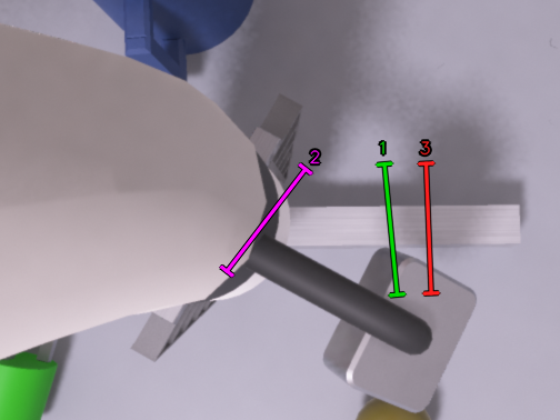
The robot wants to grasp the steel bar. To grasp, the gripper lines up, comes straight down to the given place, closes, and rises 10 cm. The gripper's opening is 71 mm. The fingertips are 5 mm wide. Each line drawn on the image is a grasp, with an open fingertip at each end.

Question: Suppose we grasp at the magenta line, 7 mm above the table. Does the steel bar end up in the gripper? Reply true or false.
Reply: false
